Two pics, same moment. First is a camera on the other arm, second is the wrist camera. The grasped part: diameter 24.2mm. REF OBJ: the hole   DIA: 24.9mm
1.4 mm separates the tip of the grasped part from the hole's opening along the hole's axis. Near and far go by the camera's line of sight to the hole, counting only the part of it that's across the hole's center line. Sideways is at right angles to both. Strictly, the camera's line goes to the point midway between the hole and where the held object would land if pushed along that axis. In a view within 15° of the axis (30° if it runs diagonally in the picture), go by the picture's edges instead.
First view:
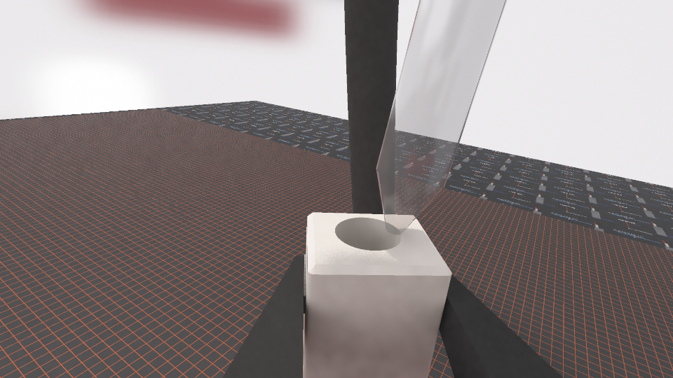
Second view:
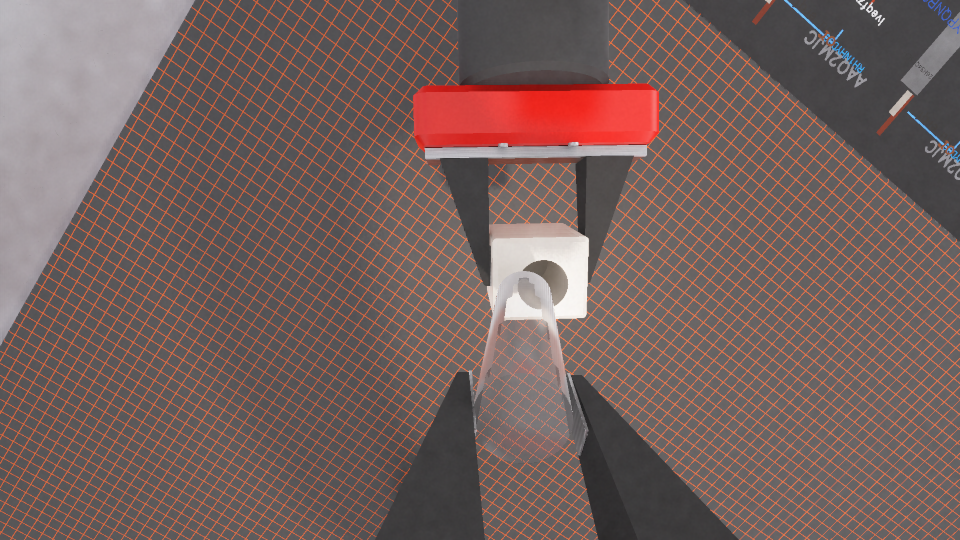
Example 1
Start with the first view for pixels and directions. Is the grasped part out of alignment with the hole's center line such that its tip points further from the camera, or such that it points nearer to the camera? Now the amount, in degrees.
nearer, 3°
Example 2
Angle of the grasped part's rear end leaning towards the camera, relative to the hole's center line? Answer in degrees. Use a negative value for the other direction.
-3
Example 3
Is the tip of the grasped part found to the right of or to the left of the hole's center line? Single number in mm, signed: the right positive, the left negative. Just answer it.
+9.2
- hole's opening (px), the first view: (368, 232)
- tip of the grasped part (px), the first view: (393, 230)
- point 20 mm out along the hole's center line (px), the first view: (374, 182)
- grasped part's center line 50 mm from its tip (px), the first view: (434, 94)
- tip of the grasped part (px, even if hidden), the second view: (524, 284)
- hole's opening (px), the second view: (542, 285)
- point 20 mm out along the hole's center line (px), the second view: (550, 296)
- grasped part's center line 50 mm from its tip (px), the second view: (523, 319)
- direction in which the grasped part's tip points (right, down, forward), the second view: [0.09, -0.24, 0.97]
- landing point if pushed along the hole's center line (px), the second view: (523, 283)
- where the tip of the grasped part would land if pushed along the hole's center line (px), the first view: (393, 234)
